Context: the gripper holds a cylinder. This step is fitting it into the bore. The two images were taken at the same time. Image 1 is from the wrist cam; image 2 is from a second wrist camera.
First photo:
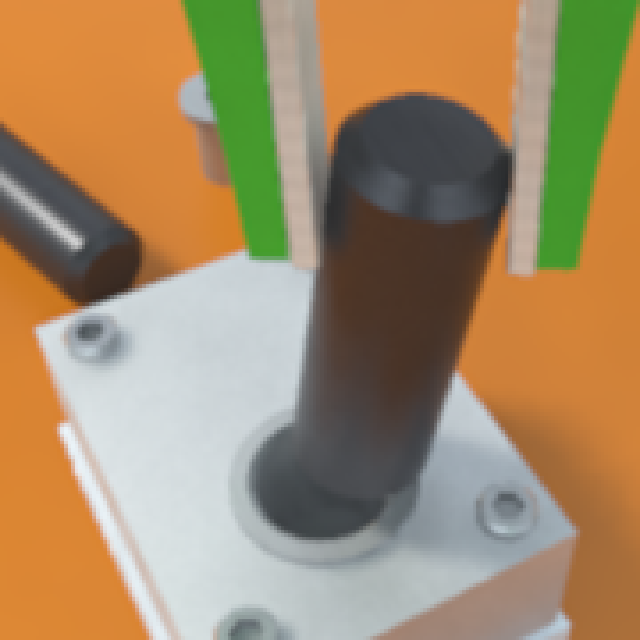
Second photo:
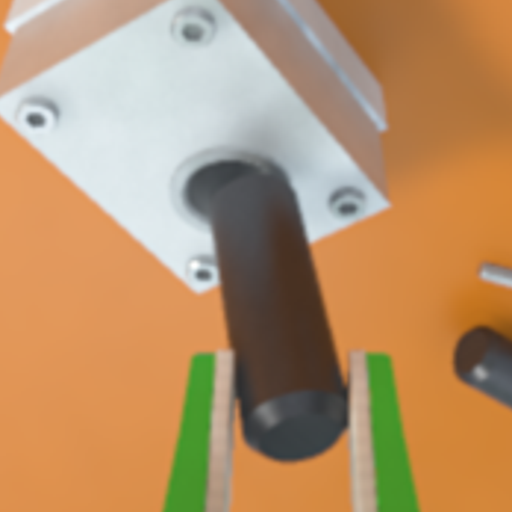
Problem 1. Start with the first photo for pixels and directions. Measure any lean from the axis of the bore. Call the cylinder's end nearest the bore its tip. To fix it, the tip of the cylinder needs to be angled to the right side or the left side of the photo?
It needs to be angled to the right side.
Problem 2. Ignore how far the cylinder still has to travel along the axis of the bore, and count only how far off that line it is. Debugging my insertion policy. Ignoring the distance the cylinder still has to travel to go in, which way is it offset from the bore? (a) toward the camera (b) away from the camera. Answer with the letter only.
b
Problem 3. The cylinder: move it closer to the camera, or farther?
Closer
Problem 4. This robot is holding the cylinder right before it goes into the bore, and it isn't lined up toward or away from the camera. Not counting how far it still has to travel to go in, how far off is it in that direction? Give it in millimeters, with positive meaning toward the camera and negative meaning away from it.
-1.3 mm
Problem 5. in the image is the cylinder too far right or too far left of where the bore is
too far right
